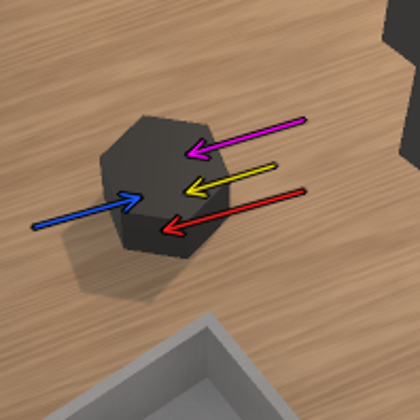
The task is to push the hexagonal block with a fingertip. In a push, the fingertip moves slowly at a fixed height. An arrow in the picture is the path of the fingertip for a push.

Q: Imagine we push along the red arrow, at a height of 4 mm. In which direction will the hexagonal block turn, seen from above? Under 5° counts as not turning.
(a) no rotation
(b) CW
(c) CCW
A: b
